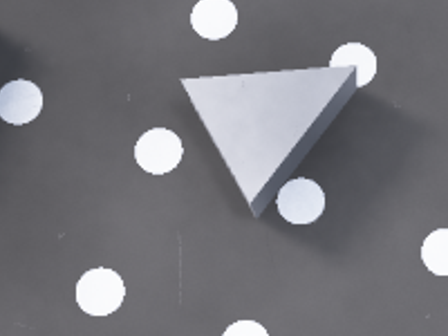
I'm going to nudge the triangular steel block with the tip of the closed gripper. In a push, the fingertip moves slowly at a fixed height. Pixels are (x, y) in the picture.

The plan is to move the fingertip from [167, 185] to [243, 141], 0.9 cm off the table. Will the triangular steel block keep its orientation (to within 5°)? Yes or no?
Yes

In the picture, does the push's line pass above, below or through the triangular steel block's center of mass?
Through it

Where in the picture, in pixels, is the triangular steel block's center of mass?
[265, 125]

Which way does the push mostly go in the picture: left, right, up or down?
right
